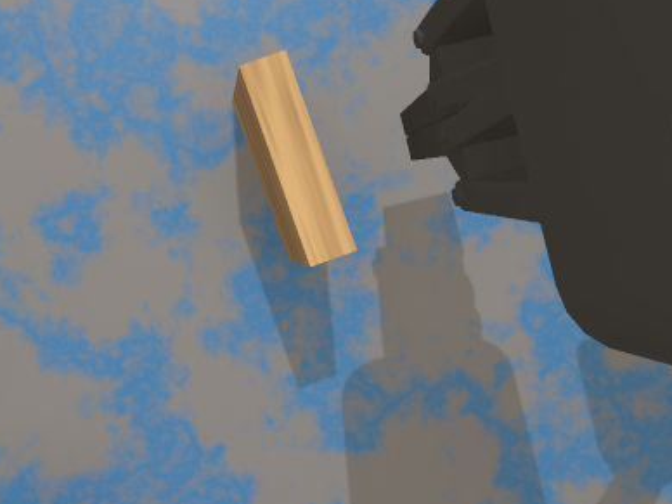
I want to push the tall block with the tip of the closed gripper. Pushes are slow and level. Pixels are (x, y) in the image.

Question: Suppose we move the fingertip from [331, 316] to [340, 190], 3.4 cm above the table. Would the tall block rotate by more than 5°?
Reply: Yes.
